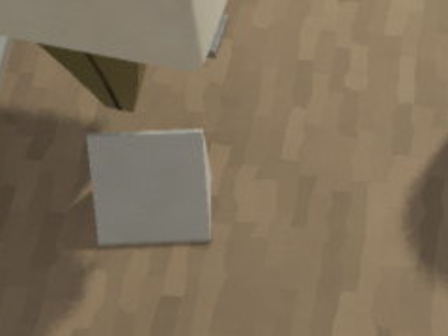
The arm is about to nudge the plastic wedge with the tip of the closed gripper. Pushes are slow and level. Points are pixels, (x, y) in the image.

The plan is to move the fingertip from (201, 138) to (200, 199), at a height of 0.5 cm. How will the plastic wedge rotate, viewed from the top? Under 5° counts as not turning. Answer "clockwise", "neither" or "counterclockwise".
clockwise
